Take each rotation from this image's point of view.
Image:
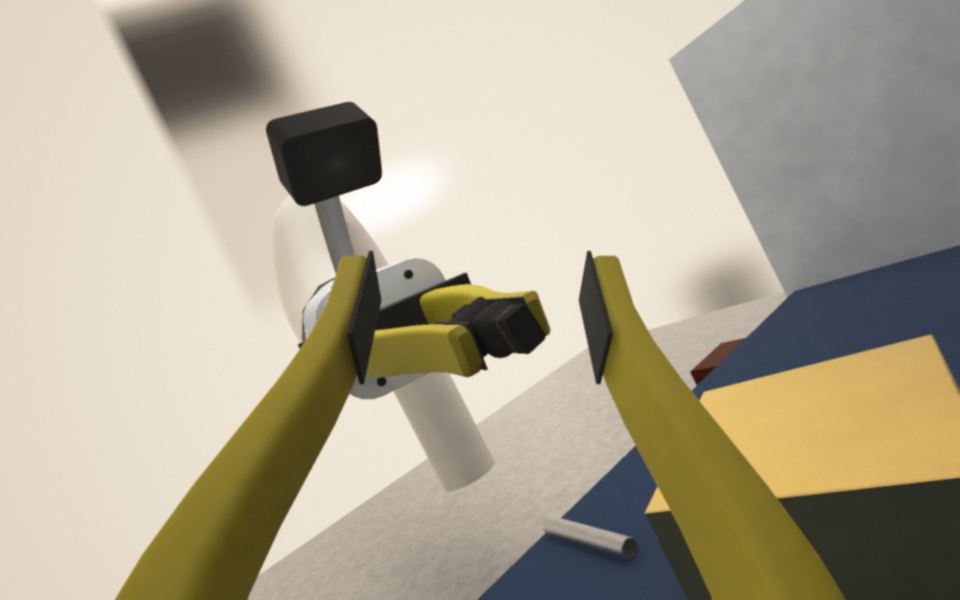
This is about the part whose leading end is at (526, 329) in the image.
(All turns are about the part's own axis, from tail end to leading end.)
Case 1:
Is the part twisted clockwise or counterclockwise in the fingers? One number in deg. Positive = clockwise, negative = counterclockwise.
-13.6
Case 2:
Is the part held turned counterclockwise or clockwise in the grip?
Counterclockwise
